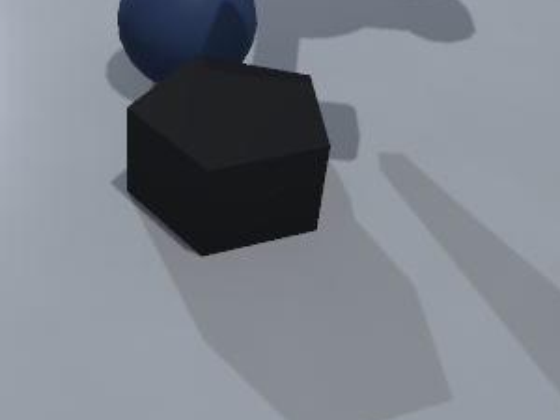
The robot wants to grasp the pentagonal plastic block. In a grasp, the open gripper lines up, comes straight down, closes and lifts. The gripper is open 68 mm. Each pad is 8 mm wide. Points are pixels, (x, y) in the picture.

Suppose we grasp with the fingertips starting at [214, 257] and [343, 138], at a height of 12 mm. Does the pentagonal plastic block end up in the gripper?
No
